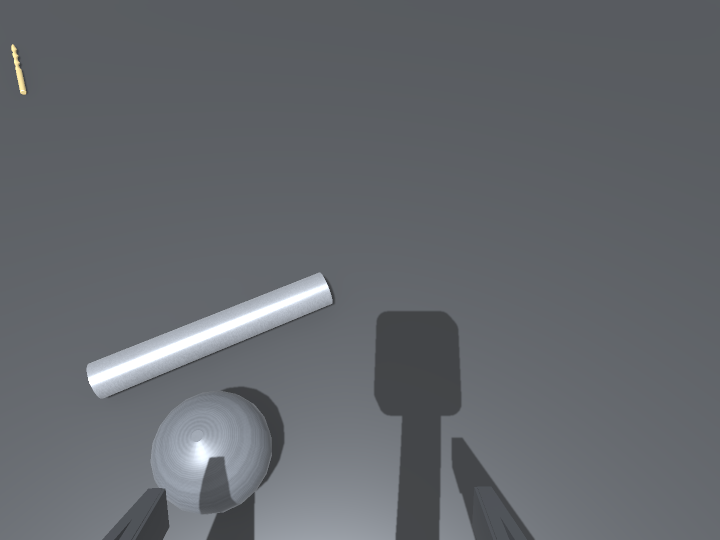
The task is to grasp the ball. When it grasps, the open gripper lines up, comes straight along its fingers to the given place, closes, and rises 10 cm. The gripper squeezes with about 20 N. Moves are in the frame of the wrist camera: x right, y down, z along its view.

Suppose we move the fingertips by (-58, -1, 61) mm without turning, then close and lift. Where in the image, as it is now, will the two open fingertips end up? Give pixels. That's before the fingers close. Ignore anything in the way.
(79, 426) and (284, 425)

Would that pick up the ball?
Yes.

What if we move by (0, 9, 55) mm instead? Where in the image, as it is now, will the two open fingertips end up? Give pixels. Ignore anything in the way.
(226, 459) and (438, 458)

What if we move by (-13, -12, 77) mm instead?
(210, 389) and (400, 388)
